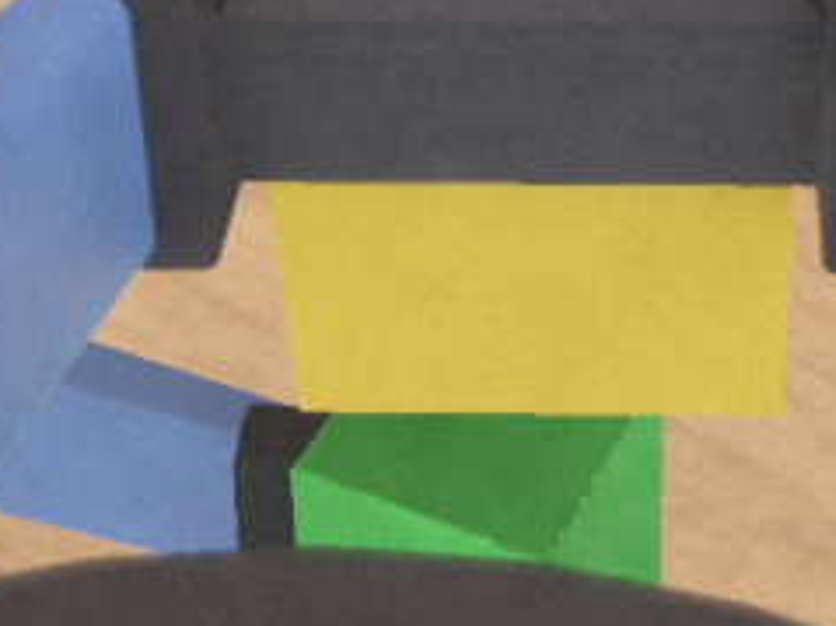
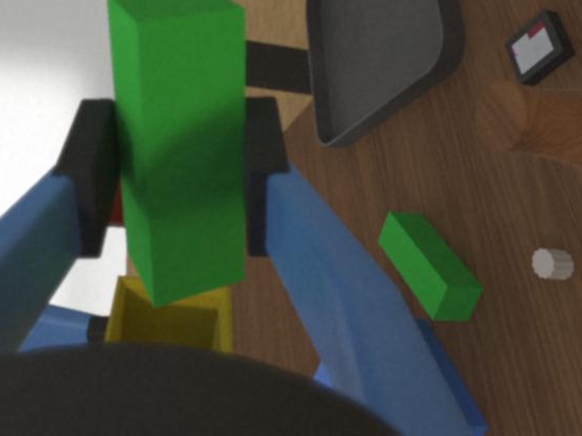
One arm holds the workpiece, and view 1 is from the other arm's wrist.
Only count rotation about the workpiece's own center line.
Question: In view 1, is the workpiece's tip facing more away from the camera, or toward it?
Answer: toward
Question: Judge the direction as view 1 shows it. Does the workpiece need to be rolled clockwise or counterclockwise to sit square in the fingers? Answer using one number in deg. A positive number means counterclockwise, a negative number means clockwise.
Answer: +23
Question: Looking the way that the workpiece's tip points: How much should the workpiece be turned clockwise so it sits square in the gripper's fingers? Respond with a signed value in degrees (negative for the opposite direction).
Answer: +23
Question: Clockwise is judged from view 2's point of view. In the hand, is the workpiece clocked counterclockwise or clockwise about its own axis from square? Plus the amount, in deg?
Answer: counterclockwise, 23°
